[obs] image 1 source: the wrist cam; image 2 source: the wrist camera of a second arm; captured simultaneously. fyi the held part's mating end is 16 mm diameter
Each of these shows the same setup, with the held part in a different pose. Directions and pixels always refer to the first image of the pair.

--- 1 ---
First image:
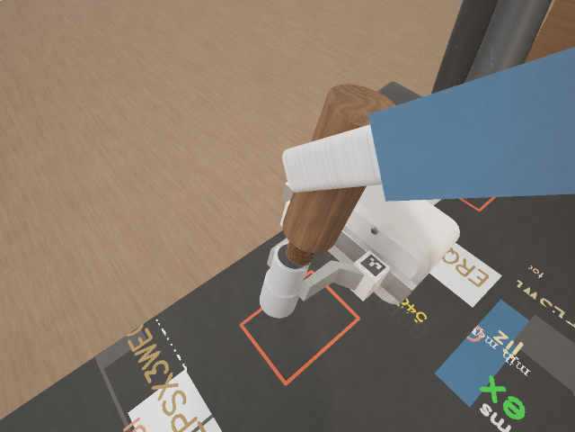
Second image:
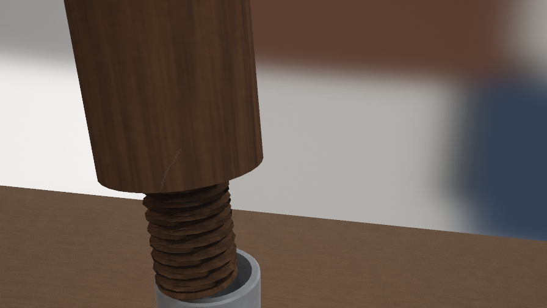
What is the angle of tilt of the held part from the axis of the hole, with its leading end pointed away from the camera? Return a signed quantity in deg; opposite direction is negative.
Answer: 4
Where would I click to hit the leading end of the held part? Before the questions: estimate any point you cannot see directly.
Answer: (298, 254)
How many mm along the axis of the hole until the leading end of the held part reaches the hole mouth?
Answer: 1 mm

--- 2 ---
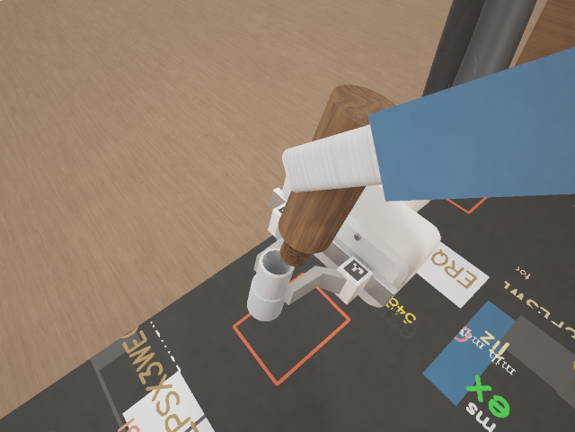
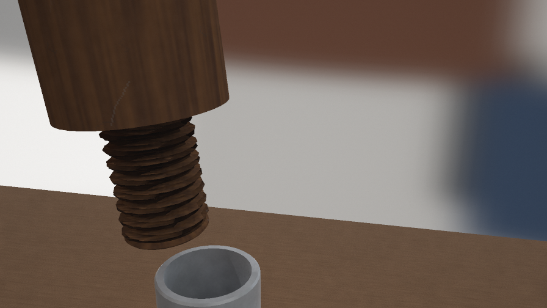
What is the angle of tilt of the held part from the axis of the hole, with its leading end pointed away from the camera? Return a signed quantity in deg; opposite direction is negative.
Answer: 2
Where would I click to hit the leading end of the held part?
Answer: (292, 255)
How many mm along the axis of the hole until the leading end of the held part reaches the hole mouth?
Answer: 11 mm

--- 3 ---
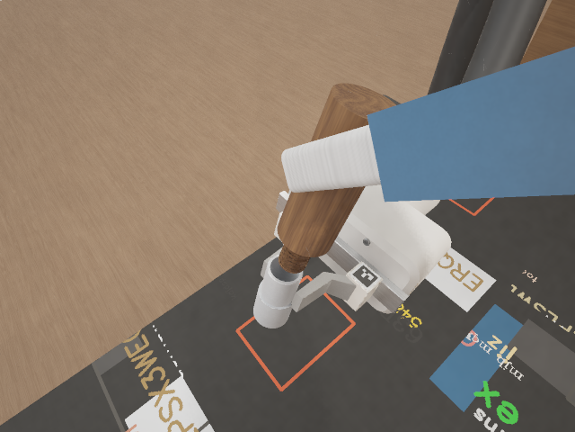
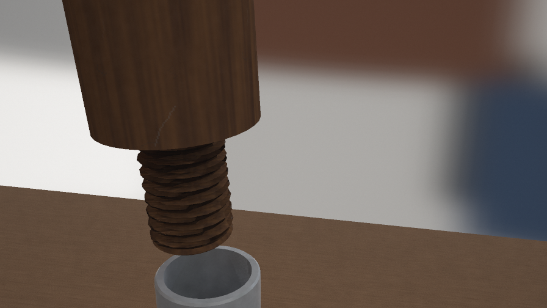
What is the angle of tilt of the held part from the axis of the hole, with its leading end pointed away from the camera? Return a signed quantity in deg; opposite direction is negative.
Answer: -2
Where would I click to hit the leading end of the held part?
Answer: (291, 262)
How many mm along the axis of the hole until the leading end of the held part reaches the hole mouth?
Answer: 9 mm
